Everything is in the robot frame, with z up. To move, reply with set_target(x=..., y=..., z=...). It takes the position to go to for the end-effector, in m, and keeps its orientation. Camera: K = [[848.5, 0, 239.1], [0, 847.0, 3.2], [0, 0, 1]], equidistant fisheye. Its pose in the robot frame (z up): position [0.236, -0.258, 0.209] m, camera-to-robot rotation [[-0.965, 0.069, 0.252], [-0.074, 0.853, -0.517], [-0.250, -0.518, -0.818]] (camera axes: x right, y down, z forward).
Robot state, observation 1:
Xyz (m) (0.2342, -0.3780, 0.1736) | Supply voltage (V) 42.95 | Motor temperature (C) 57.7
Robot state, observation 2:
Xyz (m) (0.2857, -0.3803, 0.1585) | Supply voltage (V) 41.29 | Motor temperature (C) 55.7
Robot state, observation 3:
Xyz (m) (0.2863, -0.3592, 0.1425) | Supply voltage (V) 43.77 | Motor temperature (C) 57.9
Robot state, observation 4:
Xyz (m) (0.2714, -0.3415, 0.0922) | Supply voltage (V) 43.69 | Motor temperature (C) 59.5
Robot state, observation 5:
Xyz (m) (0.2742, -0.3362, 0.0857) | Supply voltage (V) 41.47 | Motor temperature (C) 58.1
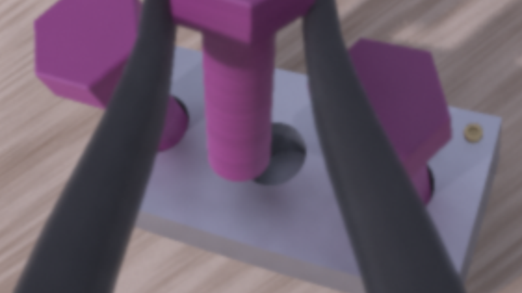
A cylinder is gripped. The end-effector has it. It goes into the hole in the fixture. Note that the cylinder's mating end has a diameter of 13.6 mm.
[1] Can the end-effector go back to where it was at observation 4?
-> set_target(x=0.2714, y=-0.3415, z=0.0922)

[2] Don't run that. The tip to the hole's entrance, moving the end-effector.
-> set_target(x=0.2700, y=-0.3418, z=0.0720)
